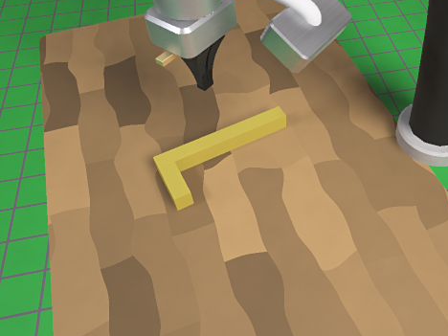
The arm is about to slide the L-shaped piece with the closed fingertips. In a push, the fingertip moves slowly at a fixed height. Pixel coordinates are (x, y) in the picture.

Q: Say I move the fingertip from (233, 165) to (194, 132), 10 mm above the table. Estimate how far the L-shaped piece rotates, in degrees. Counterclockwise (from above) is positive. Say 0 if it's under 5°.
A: 25
